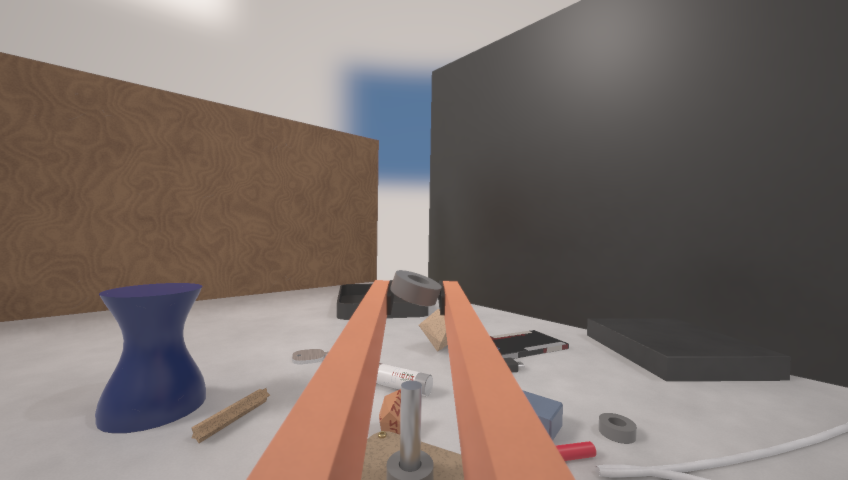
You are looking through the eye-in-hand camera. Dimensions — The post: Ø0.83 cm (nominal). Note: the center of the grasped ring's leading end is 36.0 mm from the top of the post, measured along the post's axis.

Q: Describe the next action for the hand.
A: Tilt the grasped ring's tail end 18° left and 6° to the far side, pivoting on its bottom. Shift the grasped ring 1 mm to the far side. Then slide it straight on.

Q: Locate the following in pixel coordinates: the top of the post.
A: (411, 385)

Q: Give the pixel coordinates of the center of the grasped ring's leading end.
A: (412, 296)

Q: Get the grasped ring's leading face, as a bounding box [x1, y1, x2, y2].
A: [390, 286, 435, 306]

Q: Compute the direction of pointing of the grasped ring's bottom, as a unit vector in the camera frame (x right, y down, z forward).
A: [-0.32, 0.94, 0.12]

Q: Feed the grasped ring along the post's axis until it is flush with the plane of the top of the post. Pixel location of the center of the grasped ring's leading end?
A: (411, 386)

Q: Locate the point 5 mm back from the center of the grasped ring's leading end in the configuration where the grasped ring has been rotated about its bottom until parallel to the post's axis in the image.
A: (413, 283)
